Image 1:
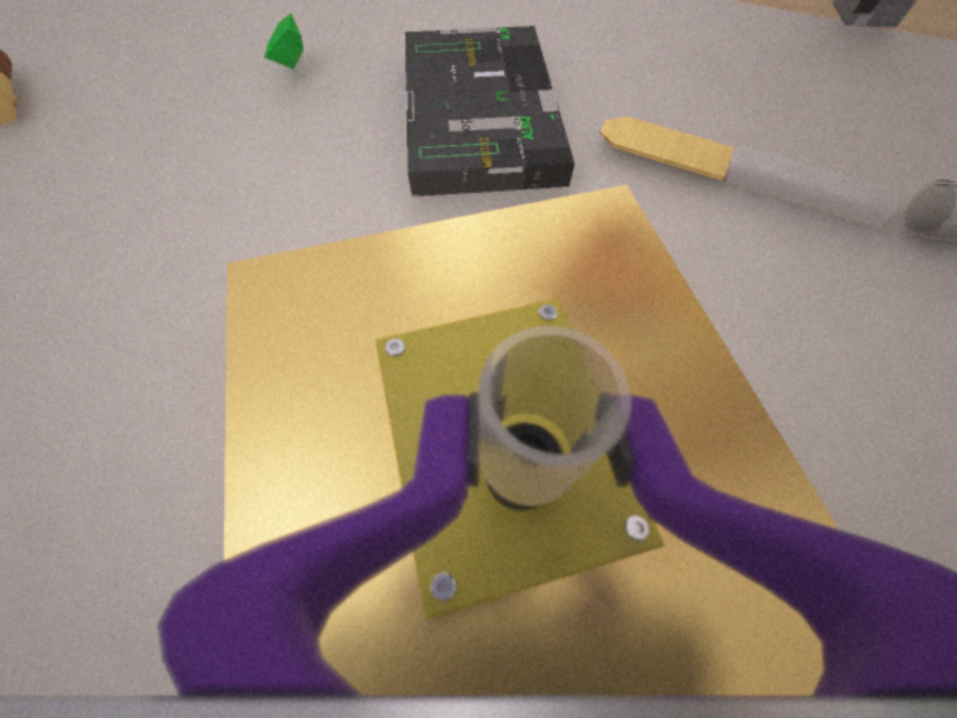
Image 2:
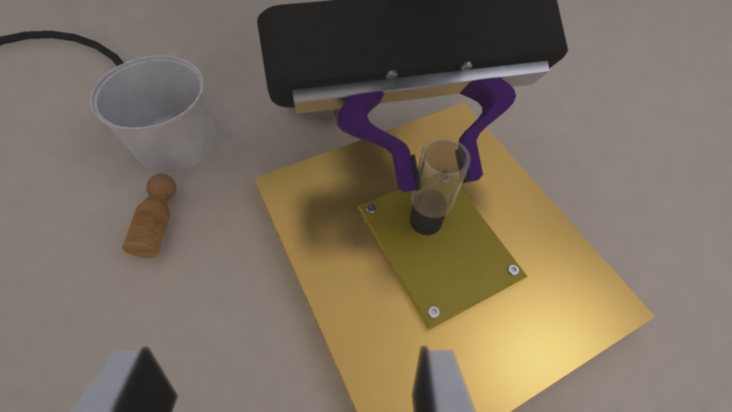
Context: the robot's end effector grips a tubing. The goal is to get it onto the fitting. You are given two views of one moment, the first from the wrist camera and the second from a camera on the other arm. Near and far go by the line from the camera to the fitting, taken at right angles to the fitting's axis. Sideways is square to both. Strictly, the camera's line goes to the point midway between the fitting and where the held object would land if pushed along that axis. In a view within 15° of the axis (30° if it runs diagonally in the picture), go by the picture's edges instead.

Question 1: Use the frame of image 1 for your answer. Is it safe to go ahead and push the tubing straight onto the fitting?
Yes. It's lined up and straight, so guide it straight on.
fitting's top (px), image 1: (528, 454)
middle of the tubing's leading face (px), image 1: (528, 453)
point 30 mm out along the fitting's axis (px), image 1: (549, 402)
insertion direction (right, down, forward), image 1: [0.00, 0.46, 0.89]
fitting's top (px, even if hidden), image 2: (432, 200)
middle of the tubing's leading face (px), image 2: (432, 200)
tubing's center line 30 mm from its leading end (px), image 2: (443, 162)
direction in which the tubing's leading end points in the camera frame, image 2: [-0.04, 0.55, 0.84]
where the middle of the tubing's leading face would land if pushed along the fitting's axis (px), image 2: (432, 200)
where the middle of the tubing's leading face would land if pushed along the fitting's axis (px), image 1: (528, 453)
